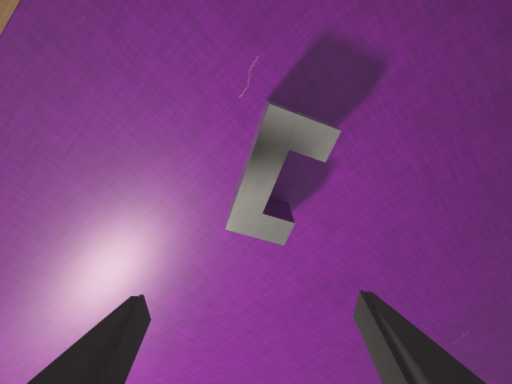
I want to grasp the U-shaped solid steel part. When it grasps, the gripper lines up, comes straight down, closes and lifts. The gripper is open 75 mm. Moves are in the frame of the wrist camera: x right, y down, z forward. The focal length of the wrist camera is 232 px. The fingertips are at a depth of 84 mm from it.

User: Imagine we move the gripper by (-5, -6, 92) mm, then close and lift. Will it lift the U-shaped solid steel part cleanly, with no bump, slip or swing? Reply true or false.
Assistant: false

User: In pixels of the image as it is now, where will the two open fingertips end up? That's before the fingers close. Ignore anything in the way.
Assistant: (198, 238) and (297, 237)
